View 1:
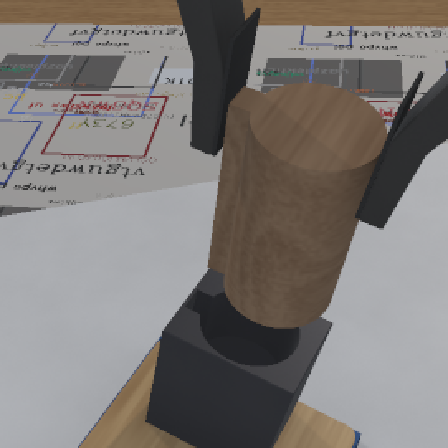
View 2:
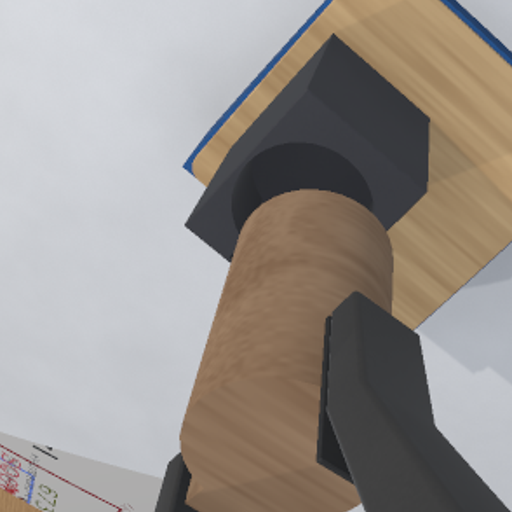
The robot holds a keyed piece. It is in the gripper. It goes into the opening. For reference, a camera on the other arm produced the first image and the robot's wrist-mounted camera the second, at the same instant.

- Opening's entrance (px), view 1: (250, 326)
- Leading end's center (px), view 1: (277, 285)
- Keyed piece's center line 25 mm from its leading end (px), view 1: (291, 230)
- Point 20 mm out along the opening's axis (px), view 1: (262, 287)
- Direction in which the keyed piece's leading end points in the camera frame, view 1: [-0.06, 0.55, 0.84]
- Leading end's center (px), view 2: (314, 258)
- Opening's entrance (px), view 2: (301, 210)
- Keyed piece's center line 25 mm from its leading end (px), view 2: (303, 325)
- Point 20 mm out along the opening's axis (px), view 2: (290, 245)
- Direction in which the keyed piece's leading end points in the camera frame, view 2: [0.05, -0.45, 0.89]
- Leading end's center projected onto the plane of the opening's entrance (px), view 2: (328, 207)
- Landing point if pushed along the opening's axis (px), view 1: (258, 340)
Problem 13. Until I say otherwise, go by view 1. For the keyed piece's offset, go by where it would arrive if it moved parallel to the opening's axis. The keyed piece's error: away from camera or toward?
Toward the camera.
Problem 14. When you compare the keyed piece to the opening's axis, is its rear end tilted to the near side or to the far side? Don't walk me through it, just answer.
Near side
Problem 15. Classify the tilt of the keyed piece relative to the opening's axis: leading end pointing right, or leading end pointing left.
Right
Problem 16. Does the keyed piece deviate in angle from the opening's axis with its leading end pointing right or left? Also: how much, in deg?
4° right
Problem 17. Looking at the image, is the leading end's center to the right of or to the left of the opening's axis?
Right
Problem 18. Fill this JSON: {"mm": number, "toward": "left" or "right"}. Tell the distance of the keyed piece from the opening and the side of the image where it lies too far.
{"mm": 4.6, "toward": "right"}
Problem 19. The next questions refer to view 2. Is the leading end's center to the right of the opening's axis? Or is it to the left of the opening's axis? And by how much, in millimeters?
6.4 mm right
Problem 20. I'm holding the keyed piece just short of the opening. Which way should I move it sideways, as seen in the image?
Left.
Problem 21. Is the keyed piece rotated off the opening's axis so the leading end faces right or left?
Left
